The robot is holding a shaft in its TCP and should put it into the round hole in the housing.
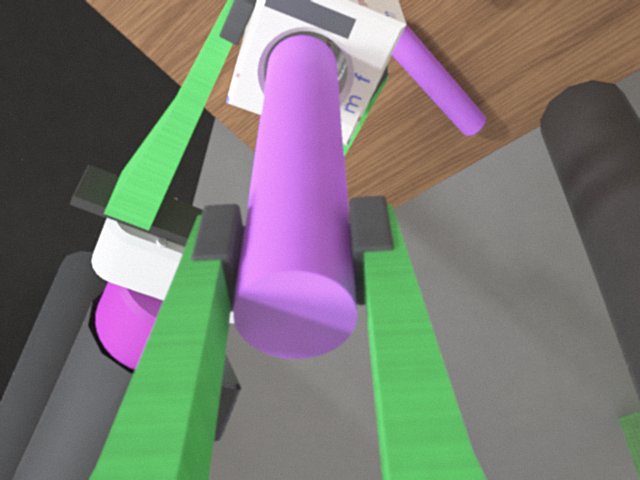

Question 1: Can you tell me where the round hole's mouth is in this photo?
(305, 75)
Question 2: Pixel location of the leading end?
(302, 69)
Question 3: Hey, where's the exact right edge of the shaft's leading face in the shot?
(337, 71)
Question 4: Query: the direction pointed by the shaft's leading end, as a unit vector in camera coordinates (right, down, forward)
[-0.01, -0.62, 0.79]
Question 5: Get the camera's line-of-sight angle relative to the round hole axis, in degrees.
23 degrees
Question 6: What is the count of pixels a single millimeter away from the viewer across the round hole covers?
3.0
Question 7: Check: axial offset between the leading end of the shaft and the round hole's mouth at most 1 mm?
yes
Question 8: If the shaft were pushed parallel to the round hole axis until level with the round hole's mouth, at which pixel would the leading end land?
(302, 69)
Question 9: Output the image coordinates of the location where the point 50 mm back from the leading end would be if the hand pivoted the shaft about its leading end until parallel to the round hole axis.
(298, 149)
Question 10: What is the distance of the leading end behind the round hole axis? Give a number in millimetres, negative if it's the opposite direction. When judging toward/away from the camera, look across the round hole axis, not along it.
-1.8
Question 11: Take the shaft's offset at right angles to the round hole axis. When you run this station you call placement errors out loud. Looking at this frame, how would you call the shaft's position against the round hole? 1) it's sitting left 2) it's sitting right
1
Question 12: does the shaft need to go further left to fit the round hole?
no
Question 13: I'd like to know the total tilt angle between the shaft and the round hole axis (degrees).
0 degrees
